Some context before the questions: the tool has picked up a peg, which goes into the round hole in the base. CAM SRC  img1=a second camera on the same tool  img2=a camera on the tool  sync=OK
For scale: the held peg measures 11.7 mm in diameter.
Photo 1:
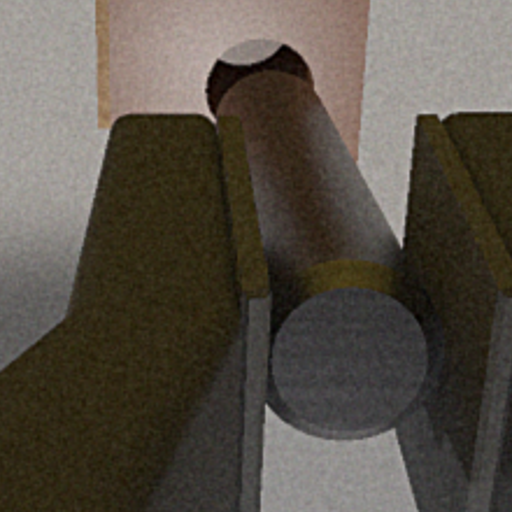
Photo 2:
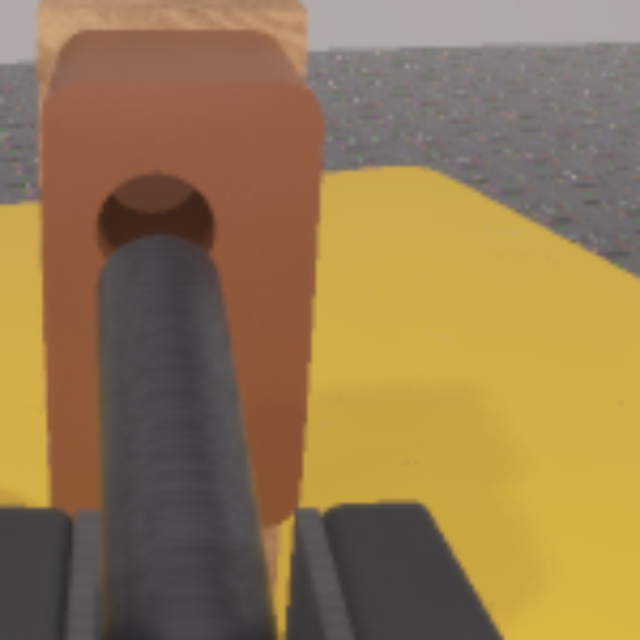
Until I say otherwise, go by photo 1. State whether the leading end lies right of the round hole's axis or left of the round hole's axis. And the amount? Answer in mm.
0.2 mm right
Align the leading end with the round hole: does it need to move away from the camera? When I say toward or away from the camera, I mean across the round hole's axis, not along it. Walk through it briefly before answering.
Photo 1: leading end at (269, 123), round hole at (259, 89)
Photo 2: leading end at (158, 281), round hole at (155, 230)
Let g be the gap along the axis, d the offset away from photo 1's camera, and s the offset to the right in photo 1
s ≈ 0.2 mm
In photo 1 it looks 3.7 mm out along the axis: 0.39 g + 0.92 d = 3.7
In photo 2 it looks 4.8 mm out along the axis: 0.34 g - 0.93 d + 0.17 s = 4.8
Solving: g = 11.6 mm, d = -0.9 mm
So: yes
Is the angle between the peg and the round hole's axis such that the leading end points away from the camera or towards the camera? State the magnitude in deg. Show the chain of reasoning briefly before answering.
Leading end at (269, 123)
50 mm back along its center line: (328, 298)
If it were straight, that would be at (340, 419)
The difference has a component of 112.8 px towards the camera
At about 12.24 px/mm, that's 112.8 / 12.24 = 9.2 mm
Its rear end leans asin(9.2 / 50) = 11° that way, so its leading end points away from the camera
So: 11° away
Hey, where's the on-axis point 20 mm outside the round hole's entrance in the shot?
(277, 167)
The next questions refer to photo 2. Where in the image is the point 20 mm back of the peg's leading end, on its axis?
(169, 416)
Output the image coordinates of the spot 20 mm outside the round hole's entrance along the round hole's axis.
(160, 308)
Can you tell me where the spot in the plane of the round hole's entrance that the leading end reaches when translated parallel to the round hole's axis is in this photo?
(155, 239)
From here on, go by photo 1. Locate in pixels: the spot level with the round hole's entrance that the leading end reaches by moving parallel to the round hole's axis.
(259, 81)
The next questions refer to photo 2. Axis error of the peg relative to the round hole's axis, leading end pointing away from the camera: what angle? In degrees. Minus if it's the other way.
-11
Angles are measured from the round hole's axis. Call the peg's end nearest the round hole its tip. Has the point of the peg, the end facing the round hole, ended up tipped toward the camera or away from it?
Toward the camera
